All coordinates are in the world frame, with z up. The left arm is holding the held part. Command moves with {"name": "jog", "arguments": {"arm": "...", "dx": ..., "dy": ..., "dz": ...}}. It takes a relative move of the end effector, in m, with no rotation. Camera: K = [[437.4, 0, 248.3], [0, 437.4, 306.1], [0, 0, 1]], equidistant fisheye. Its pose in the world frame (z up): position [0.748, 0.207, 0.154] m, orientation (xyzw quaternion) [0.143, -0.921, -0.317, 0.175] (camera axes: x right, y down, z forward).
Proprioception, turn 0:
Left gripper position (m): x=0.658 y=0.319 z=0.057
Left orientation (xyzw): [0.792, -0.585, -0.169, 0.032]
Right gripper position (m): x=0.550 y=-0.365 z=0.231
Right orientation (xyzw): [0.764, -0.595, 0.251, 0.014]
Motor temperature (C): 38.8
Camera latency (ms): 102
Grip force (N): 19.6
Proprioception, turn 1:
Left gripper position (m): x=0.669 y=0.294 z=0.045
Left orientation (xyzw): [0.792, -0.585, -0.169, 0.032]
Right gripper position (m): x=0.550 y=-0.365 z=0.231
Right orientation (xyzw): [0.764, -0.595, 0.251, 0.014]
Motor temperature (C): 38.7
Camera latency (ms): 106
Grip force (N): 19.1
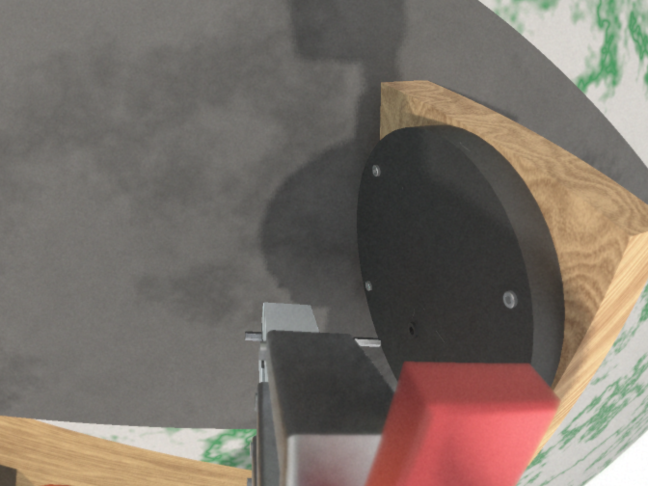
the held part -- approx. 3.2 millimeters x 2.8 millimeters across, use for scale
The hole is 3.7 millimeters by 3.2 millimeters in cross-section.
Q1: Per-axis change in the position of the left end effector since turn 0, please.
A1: x=0.011 y=-0.025 z=-0.012

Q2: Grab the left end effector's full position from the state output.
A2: x=0.669 y=0.294 z=0.045

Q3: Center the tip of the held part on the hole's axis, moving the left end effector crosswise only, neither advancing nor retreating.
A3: {"name": "jog", "arguments": {"arm": "left", "dx": 0.001, "dy": -0.002, "dz": 0.001}}
